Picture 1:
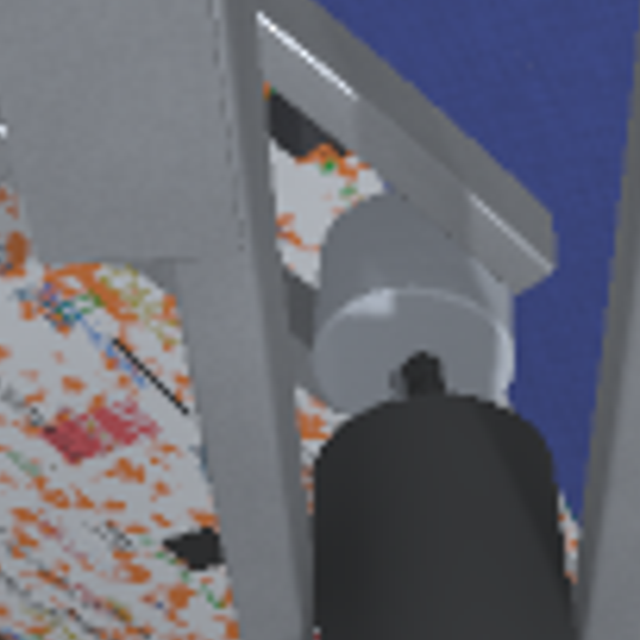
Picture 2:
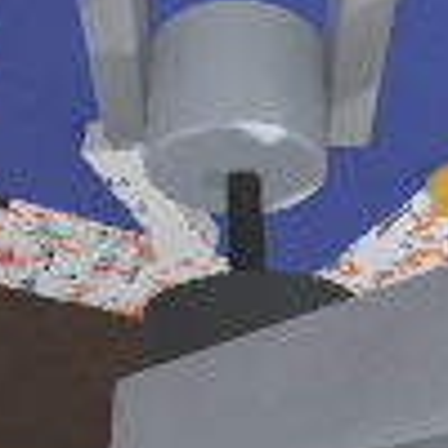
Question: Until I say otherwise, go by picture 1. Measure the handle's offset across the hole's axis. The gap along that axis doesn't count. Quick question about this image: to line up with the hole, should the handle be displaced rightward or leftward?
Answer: It should be displaced leftward.
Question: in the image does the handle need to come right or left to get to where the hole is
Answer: left
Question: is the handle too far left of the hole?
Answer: no
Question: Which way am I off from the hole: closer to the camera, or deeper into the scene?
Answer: Closer to the camera.
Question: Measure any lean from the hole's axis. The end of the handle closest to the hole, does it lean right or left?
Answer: It leans left.
